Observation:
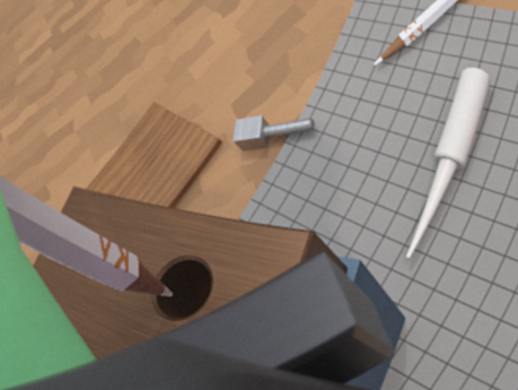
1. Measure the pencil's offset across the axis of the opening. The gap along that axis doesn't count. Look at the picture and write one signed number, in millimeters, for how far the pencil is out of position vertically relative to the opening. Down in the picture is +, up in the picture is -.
+3 mm
